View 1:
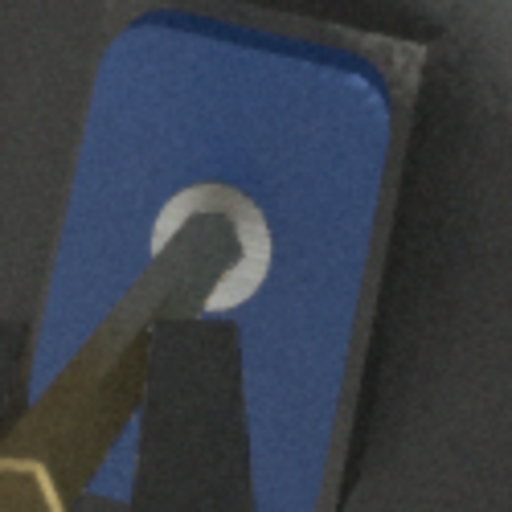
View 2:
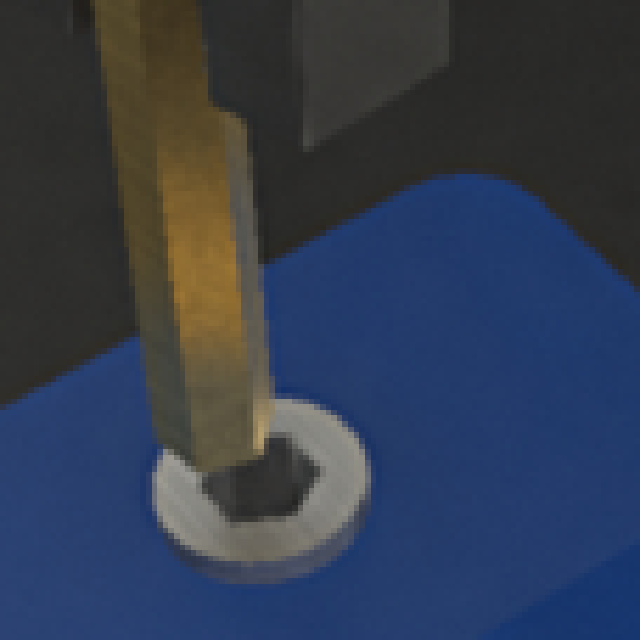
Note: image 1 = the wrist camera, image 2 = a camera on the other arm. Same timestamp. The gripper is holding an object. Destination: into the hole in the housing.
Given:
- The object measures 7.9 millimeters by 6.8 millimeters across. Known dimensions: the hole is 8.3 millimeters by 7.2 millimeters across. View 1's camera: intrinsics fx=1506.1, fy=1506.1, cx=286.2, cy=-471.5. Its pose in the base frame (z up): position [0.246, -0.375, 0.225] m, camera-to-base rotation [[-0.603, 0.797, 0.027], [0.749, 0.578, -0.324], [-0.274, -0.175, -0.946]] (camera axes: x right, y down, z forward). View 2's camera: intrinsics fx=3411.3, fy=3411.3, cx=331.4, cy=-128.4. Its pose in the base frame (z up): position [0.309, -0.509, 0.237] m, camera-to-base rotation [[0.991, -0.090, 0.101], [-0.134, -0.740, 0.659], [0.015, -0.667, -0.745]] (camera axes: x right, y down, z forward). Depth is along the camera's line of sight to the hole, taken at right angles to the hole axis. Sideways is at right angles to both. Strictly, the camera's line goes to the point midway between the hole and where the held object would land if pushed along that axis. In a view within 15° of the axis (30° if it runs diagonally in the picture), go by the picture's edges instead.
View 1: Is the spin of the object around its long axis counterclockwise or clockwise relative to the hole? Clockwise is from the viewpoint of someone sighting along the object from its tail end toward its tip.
counterclockwise
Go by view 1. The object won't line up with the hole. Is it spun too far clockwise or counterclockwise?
It's spun 11° too far counterclockwise.
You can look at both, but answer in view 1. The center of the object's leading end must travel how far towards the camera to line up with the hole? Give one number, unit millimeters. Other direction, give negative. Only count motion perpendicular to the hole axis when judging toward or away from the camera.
-2.5
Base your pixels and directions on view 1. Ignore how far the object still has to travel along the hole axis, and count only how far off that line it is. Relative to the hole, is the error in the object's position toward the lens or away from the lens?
Toward the lens
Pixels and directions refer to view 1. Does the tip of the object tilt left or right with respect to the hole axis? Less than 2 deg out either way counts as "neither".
right
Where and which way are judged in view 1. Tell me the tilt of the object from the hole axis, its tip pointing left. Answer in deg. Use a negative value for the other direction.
-5
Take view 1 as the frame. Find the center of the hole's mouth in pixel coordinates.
(210, 246)
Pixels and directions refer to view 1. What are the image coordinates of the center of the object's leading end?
(209, 243)
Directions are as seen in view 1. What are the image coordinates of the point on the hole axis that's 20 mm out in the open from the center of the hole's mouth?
(186, 310)
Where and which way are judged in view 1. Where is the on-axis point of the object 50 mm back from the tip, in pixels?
(75, 426)
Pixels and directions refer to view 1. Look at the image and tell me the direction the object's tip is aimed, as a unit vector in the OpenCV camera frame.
[0.17, 0.16, 0.97]
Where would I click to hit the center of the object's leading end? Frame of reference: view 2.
(215, 429)
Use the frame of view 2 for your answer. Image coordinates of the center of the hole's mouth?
(260, 478)
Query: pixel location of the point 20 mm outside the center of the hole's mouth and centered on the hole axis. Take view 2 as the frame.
(224, 261)
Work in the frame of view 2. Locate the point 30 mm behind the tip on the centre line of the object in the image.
(176, 110)
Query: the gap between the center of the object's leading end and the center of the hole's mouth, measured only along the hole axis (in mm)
6.4 mm
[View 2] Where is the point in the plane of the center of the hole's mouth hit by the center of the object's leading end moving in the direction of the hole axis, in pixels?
(227, 496)
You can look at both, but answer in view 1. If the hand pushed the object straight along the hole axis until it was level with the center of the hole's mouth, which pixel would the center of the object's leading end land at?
(216, 225)
